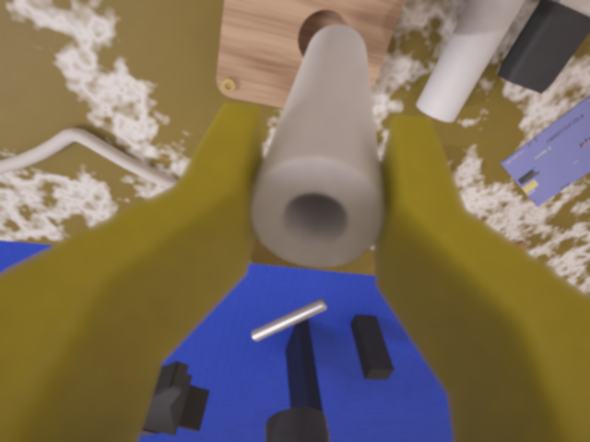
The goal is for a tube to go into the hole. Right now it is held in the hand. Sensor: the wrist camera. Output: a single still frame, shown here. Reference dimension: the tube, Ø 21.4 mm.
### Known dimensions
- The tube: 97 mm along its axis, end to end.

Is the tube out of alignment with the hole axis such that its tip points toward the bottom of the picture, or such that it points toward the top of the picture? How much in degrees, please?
down, 1 degree
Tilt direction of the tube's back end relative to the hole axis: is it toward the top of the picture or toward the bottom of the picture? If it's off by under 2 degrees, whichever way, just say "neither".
neither
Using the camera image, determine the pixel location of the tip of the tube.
(336, 57)
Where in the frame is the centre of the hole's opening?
(324, 39)
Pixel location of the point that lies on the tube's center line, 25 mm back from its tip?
(333, 78)
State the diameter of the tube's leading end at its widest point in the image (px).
64 px
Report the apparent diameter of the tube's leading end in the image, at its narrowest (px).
59 px
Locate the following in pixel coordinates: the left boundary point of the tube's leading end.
(306, 56)
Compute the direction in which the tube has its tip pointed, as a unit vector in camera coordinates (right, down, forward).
[0.12, -0.61, 0.78]
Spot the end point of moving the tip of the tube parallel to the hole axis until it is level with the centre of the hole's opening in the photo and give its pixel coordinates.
(324, 39)
